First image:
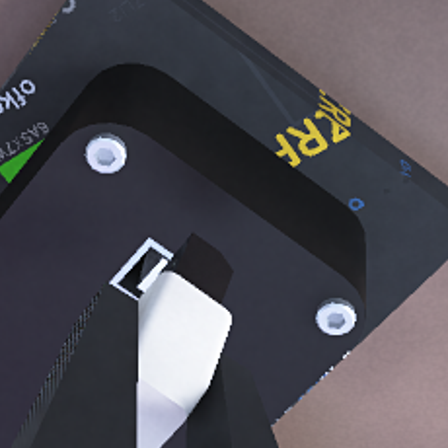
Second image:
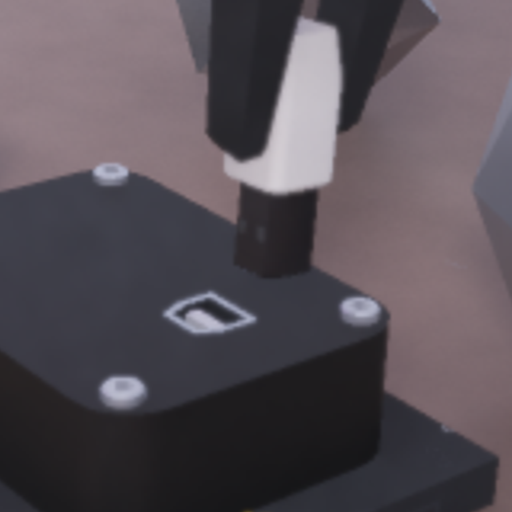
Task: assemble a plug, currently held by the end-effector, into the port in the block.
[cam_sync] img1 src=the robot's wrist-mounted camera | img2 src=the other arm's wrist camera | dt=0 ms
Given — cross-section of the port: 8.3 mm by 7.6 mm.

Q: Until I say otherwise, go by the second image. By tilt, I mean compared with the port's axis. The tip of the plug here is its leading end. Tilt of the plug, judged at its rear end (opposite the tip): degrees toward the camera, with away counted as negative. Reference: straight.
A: -5.5°
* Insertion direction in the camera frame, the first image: [0.12, -0.48, 0.87]
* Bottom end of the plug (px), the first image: [199, 268]
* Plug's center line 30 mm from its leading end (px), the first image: [140, 406]
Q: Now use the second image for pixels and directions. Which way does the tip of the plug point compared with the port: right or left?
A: Left
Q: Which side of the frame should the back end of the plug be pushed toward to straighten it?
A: Left
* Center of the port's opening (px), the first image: [155, 280]
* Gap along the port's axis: 12 mm
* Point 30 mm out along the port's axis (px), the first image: [120, 412]
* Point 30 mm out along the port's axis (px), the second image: [212, 107]
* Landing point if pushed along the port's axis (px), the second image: [265, 350]
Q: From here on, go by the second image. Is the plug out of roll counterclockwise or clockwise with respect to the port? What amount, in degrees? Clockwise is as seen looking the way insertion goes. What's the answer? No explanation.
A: Counterclockwise, 2.7°
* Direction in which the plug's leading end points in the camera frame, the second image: [-0.09, 0.93, 0.36]
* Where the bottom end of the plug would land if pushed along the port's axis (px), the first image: [209, 221]
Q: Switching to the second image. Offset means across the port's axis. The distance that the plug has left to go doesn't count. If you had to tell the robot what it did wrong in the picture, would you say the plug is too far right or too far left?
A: I'd say it's too far right.
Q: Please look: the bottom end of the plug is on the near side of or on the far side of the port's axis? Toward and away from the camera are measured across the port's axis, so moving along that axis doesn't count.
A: Near side
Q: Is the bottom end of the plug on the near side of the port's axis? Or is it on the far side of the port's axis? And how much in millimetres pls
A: Near side, 10 mm
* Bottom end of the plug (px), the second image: [268, 267]
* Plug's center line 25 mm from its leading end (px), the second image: [286, 78]
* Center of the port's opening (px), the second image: [206, 315]
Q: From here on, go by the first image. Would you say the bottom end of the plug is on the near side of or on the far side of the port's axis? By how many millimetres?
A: Near side, 11 mm
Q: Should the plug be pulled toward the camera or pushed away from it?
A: pushed
